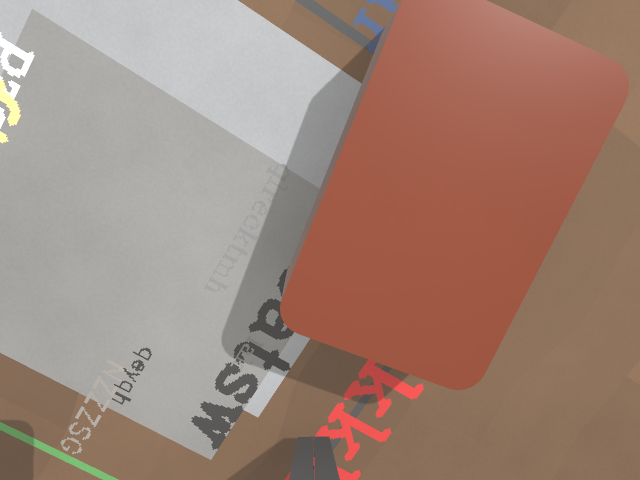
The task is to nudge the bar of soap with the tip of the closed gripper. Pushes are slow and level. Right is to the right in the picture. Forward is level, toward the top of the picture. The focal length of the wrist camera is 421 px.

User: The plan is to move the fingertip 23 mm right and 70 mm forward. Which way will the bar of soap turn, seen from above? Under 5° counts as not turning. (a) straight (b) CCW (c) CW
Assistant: a
